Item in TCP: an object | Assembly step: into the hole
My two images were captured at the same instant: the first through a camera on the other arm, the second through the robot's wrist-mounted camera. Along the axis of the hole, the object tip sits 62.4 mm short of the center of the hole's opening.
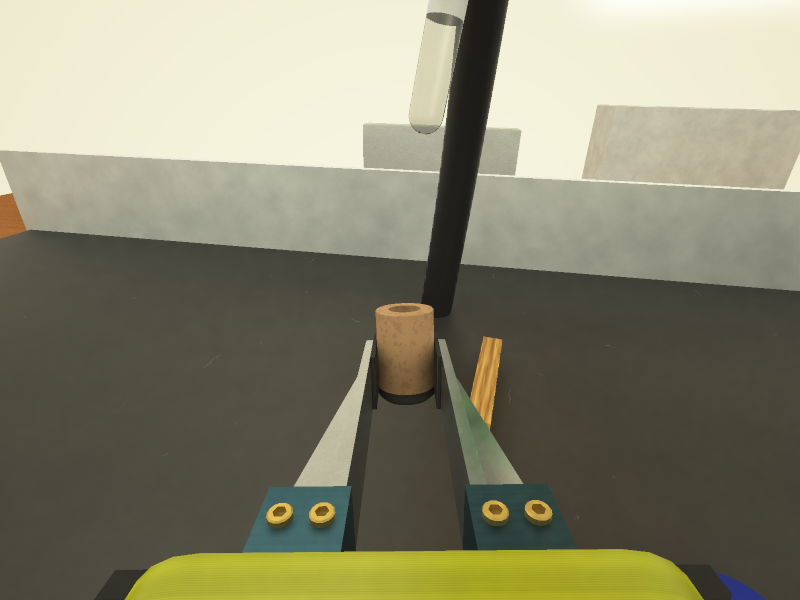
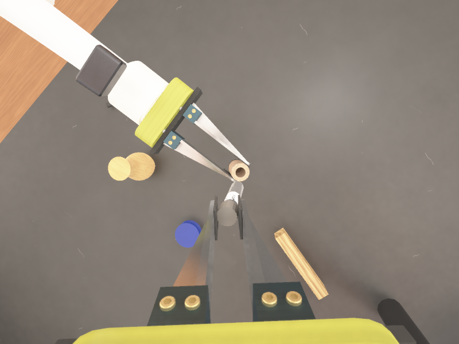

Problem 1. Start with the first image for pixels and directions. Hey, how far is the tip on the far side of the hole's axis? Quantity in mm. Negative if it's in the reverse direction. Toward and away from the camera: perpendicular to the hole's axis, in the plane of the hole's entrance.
-9.8
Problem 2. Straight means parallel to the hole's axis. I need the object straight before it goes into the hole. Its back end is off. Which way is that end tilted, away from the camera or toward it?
Toward the camera.
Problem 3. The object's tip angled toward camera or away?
away
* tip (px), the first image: (422, 133)
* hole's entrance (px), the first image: (404, 308)
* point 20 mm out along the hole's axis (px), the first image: (402, 257)
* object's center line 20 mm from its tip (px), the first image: (435, 67)
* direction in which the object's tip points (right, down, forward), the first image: [-0.19, 0.92, 0.35]
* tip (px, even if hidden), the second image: (237, 185)
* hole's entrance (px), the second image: (240, 172)
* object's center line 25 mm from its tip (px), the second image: (234, 194)
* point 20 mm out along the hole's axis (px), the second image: (243, 175)
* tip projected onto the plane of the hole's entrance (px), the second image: (230, 172)
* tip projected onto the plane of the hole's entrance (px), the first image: (426, 313)
